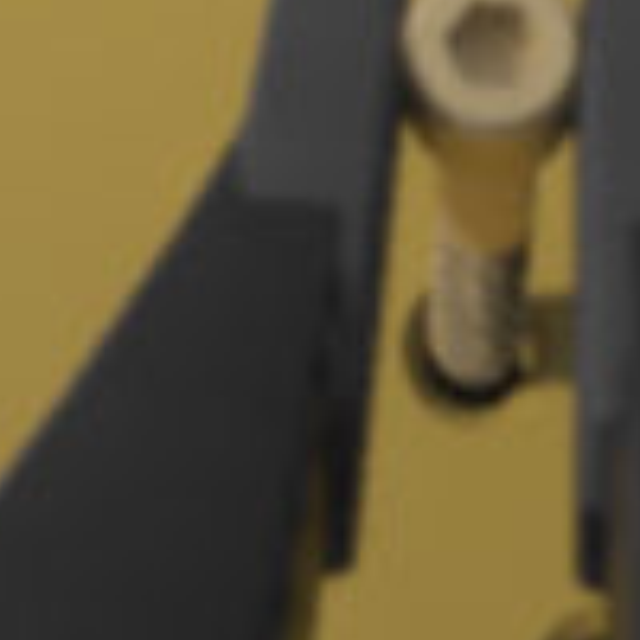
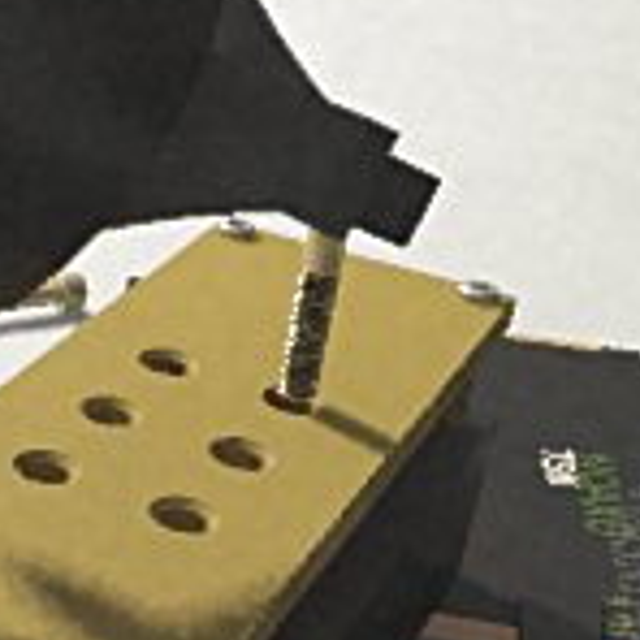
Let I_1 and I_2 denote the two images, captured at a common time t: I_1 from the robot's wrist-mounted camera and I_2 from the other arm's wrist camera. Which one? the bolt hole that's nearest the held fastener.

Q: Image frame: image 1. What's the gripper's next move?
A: It's lined up and straight, so push it straight in.

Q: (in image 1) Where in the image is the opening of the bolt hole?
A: (477, 346)

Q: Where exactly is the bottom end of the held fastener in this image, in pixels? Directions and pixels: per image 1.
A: (478, 333)

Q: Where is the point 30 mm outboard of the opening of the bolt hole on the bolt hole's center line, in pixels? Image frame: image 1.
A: (487, 150)

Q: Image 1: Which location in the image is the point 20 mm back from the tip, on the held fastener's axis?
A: (485, 208)

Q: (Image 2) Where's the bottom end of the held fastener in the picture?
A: (297, 392)

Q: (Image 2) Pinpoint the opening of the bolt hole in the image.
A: (294, 400)

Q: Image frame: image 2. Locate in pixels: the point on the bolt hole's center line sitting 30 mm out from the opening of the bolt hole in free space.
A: (329, 218)

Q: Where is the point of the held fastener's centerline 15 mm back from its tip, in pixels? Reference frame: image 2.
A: (314, 303)

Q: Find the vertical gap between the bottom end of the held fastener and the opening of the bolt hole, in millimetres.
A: 1

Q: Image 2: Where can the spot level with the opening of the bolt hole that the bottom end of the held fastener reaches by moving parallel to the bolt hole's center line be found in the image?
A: (295, 399)

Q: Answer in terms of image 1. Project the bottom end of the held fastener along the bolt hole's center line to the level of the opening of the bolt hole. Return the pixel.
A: (477, 340)

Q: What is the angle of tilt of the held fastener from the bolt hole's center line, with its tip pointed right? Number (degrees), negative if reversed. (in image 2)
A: 0.0
